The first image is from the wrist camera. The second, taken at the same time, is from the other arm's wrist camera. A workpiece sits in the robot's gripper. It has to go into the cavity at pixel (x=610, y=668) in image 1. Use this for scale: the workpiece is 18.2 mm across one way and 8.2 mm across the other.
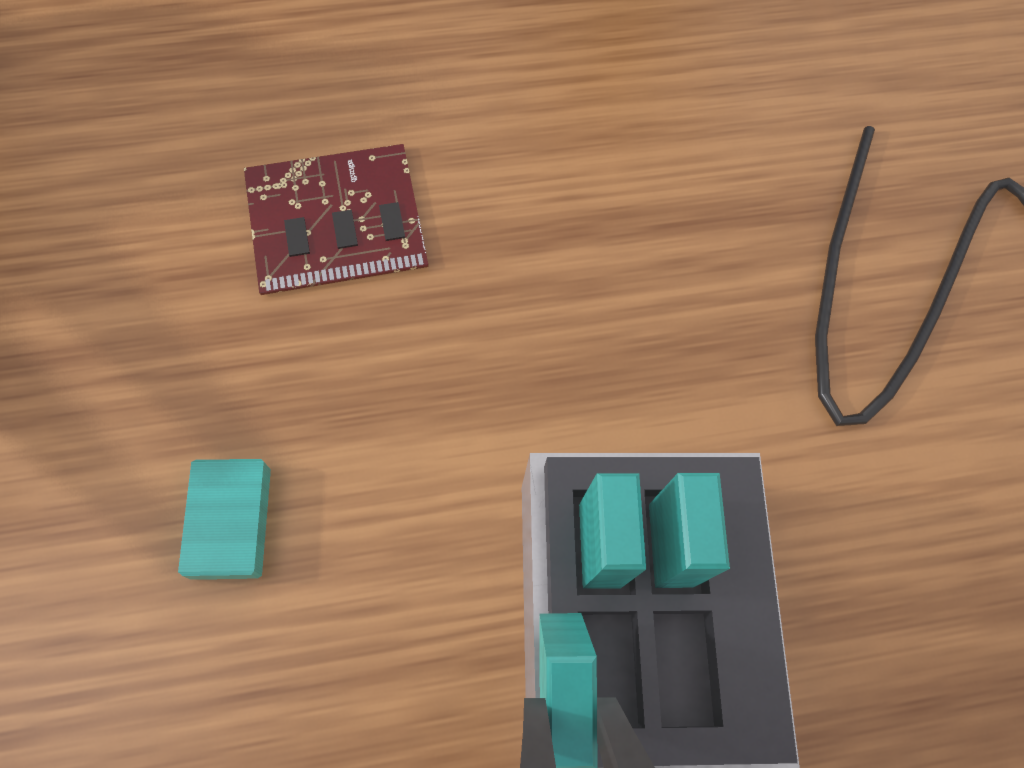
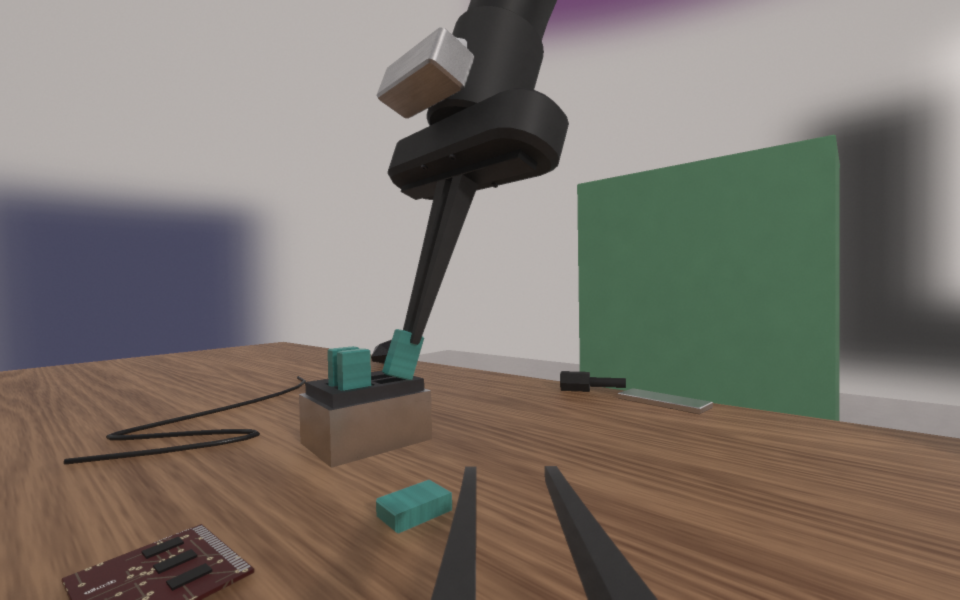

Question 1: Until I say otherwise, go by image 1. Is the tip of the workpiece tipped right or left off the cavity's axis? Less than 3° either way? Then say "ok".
ok
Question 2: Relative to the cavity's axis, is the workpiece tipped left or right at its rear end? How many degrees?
left, 2°
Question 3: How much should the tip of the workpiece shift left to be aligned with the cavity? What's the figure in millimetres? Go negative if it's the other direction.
-10.6
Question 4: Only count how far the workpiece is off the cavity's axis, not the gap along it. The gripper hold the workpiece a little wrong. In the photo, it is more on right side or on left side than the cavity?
Left side
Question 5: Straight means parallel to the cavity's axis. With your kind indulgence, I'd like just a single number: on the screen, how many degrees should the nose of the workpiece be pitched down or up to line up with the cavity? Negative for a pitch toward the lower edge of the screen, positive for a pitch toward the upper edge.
-20°
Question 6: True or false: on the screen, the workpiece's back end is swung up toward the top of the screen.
False
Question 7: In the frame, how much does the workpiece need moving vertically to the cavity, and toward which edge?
1.7 mm, toward the bottom edge
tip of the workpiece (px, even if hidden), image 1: [560, 658]
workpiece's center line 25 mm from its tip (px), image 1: [570, 704]
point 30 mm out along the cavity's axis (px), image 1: [638, 662]
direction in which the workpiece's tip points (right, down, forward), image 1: [-0.01, 0.03, 1.00]
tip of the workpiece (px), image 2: [396, 376]
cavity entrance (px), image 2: [391, 380]
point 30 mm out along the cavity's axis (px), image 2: [390, 334]
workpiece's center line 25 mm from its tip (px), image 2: [408, 339]
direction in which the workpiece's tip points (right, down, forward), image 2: [-0.26, 0.95, -0.16]
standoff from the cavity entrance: 3.9 mm
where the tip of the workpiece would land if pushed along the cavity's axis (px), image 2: [397, 382]
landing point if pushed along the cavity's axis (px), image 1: [558, 659]
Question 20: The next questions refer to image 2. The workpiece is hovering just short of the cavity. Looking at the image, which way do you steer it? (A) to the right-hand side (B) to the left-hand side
B
